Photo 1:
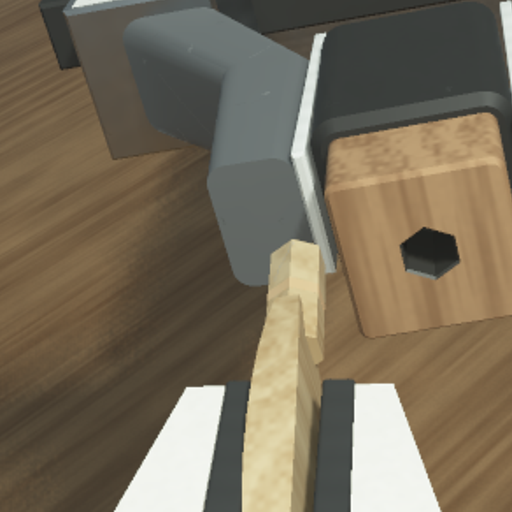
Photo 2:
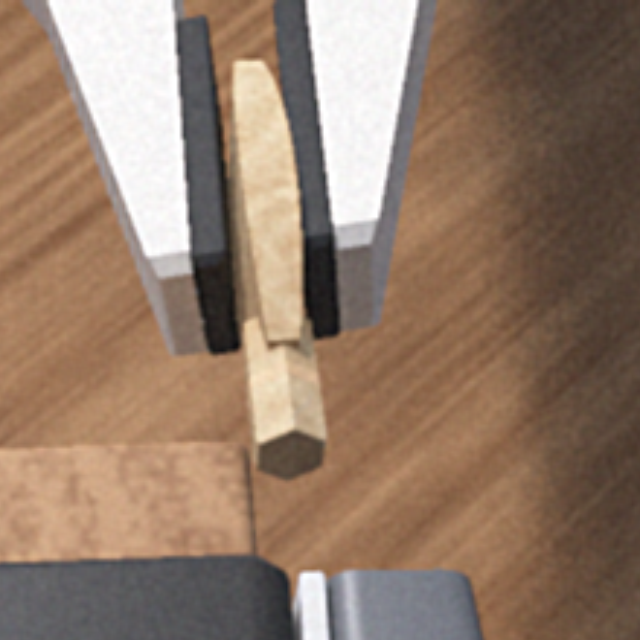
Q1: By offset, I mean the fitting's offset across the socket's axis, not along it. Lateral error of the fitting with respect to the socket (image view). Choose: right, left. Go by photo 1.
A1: Left
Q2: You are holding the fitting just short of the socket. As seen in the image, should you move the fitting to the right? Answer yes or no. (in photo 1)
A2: Yes
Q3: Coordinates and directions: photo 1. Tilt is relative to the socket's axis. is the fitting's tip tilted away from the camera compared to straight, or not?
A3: no
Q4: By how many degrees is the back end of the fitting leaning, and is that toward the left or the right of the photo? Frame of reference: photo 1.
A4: 2°, toward the right.
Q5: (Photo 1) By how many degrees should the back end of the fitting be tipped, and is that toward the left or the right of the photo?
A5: 2°, toward the left.
